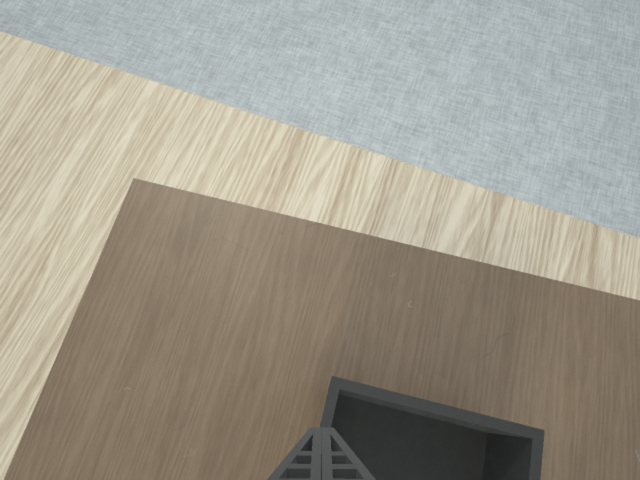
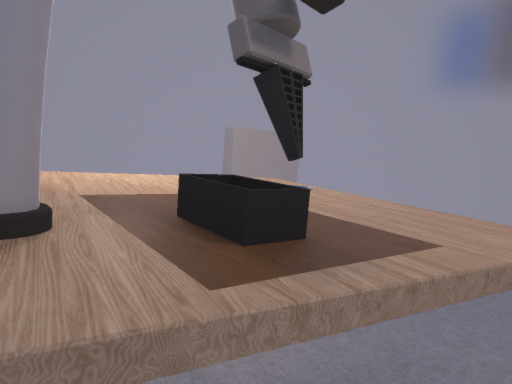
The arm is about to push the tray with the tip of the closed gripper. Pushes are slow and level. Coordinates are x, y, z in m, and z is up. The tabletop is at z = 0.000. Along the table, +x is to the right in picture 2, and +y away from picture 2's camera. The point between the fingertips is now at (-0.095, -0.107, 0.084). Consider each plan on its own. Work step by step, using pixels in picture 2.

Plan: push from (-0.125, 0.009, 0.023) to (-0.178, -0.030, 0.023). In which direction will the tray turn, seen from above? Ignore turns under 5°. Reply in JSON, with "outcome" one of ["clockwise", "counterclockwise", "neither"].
Center of mass: (237, 209)
Path: (261, 197) to (222, 198)
Looking along the push, its line passes 0.063 m right of the center of mass.
Pushing on the right turns it counterclockwise.
Answer: {"outcome": "counterclockwise"}

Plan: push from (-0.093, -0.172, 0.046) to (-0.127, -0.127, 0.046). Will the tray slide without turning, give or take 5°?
Center of mass: (237, 209)
Path: (301, 201) to (264, 192)
Looking along the push, its line passes 0.001 m right of the center of mass.
That leaves almost no lever to turn it.
Answer: Yes.

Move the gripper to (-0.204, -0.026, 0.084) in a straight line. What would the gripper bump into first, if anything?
Path of the gripper's tip: (295, 159) to (206, 151)
Height above the table: 0.084 m to 0.084 m
Nothing is in the way.
Answer: Nothing

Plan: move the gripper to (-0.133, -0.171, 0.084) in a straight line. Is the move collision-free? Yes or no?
Path of the gripper's tip: (295, 159) to (262, 158)
Height above the table: 0.084 m to 0.084 m
Nothing is in the way.
Answer: Yes

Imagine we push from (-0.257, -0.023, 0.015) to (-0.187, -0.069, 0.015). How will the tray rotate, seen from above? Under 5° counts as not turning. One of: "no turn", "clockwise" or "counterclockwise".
Center of mass: (237, 209)
Path: (163, 199) to (211, 209)
Looking along the push, its line passes 0.001 m left of the center of mass.
That leaves almost no lever to turn it.
Answer: no turn
